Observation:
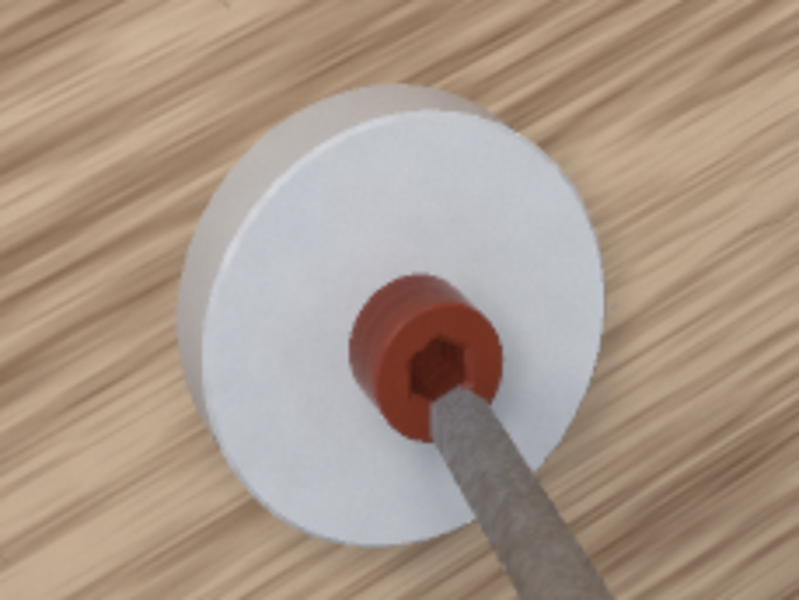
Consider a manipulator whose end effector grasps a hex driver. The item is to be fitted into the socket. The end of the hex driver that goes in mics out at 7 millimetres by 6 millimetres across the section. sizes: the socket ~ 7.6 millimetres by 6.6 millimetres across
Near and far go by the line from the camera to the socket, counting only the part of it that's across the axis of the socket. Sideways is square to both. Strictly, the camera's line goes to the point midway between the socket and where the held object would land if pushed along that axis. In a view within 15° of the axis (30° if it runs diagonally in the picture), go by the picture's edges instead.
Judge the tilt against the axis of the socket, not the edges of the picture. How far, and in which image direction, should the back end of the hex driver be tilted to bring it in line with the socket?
4.3° to the right
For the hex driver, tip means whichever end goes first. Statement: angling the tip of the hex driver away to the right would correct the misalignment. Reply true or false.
false
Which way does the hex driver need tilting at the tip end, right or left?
Left
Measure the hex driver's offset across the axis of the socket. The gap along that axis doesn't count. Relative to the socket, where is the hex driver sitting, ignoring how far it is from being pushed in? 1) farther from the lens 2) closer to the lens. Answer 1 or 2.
2
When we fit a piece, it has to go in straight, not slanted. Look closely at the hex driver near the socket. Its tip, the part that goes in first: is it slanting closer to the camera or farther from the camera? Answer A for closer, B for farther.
B
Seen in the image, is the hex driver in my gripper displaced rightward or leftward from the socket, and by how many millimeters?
Leftward, 2 mm
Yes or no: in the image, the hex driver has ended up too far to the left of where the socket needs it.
Yes
